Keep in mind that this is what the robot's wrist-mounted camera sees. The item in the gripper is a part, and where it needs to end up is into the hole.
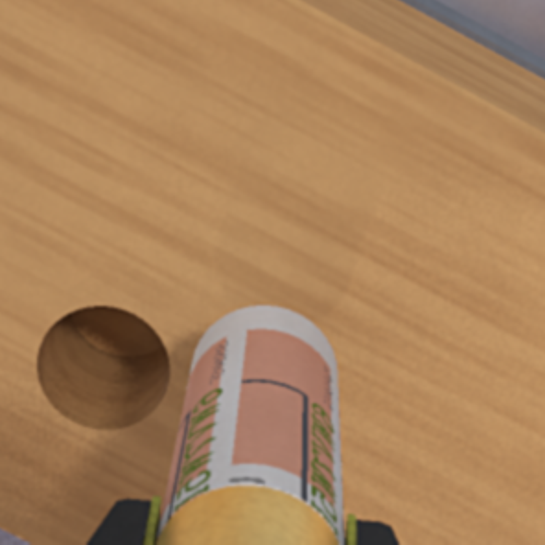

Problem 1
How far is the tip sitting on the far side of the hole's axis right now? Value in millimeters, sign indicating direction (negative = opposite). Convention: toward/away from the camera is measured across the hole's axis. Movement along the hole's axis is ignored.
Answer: -10
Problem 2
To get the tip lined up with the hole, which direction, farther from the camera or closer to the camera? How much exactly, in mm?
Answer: 10 mm farther
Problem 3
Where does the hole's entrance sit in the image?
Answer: [103, 368]
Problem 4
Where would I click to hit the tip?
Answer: [264, 372]
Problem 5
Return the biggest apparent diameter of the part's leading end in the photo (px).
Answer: 145
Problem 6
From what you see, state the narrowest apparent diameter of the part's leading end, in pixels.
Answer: 133
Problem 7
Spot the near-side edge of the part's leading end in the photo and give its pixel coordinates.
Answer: [280, 305]
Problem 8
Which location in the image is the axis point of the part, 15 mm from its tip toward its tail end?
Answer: [258, 450]
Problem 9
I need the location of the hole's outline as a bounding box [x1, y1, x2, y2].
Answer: [36, 306, 169, 429]
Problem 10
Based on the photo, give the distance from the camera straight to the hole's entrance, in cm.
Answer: 14.7 cm
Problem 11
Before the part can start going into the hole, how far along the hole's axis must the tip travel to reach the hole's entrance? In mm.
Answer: 13 mm
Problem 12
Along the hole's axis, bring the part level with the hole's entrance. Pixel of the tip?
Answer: [269, 317]
